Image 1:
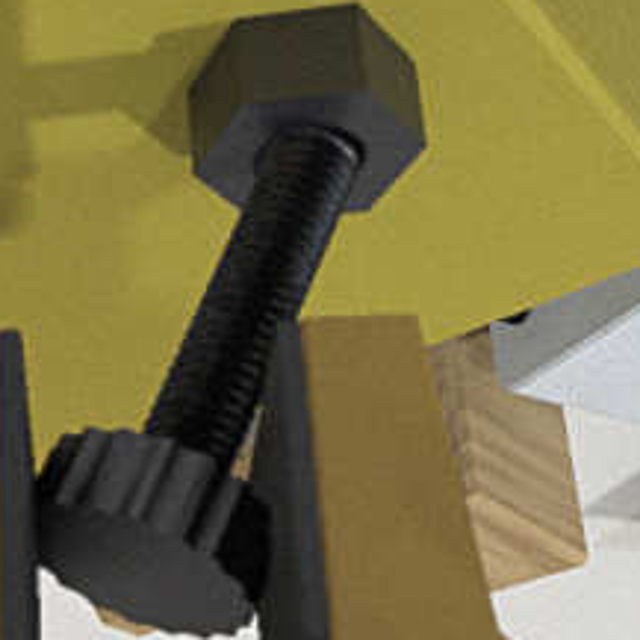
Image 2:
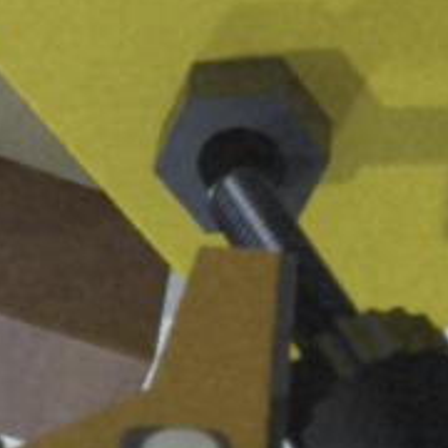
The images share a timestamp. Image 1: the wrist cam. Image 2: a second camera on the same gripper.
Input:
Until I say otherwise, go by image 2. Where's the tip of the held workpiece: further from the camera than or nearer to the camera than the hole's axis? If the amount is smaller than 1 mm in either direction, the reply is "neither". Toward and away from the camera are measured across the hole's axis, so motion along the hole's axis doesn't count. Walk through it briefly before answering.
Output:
Image 2: tip at [237, 195], hole at [241, 165]
Image 1: tip at [316, 156], hole at [308, 160]
Let g be the gap along the axis, d the offset away from image 2's camera, and s the offset to the right in image 2
s ≈ 0.0 mm
In image 2 it looks 2.5 mm out along the axis: 0.51 g + 0.86 d = 2.5
In image 1 it looks -0.2 mm out along the axis: 0.81 g - 0.57 d - 0.14 s = -0.2
Solving: g = 1.3 mm, d = 2.2 mm
Final answer: Further
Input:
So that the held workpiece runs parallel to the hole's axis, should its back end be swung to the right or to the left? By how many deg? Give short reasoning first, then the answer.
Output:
Tip at [237, 195]
30 mm back along its center line: [382, 412]
If it were straight, that would be at [212, 411]
The difference has a component of 170.4 px to the right
At about 13.72 px/mm, that's 170.4 / 13.72 = 12.4 mm
Its back end leans asin(12.4 / 30) = 24° that way, so its tip points to the left
Final answer: Left, 24°
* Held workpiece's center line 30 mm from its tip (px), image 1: [143, 550]
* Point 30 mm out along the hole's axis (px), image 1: [353, 587]
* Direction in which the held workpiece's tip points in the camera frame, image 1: [0.38, -0.83, 0.40]
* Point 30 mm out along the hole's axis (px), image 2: [216, 377]
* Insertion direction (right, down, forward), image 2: [0.00, -0.60, 0.80]
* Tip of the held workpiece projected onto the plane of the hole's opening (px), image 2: [238, 187]
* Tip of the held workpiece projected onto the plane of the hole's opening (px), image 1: [314, 140]
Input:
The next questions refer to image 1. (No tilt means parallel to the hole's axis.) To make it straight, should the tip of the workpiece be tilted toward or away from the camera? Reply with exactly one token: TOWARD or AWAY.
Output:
TOWARD
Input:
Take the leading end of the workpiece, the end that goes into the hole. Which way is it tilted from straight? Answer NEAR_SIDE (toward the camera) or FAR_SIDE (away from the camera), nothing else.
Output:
FAR_SIDE
